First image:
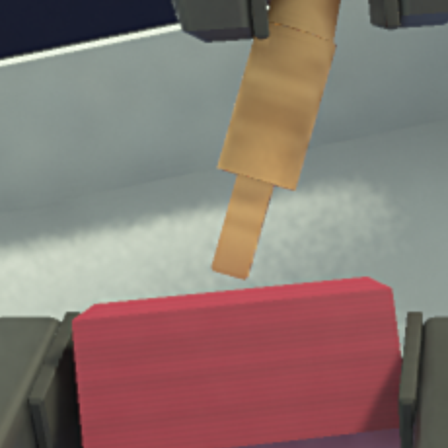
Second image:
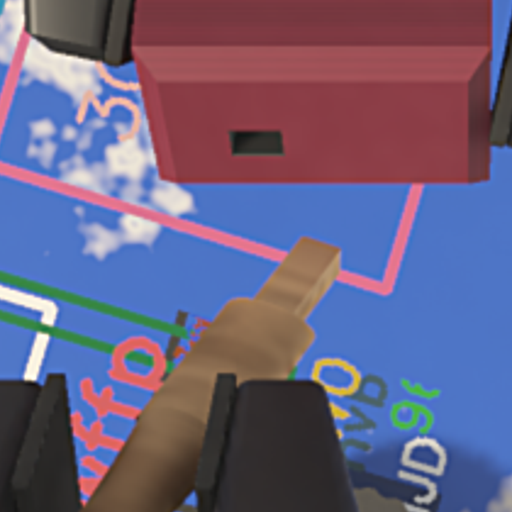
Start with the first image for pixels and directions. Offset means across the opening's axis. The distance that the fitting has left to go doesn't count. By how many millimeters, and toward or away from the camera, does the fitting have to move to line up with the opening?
8 mm toward the camera.

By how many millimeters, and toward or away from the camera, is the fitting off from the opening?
8 mm away from the camera.

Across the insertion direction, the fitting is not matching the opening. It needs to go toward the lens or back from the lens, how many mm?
Toward the lens, 8 mm.

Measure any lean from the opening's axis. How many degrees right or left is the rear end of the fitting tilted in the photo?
22° right.

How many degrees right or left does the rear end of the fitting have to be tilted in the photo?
22° left.

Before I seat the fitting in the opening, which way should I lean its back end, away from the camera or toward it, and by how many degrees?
Away from the camera, by 17 degrees.

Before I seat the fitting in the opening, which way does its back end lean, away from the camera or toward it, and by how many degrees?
Toward the camera, by 17 degrees.

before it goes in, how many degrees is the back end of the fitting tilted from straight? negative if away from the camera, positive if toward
+17°

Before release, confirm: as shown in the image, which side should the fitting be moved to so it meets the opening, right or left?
Right

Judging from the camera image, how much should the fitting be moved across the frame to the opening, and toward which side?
6 mm toward the right

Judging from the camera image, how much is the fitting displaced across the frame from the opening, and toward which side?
6 mm toward the left
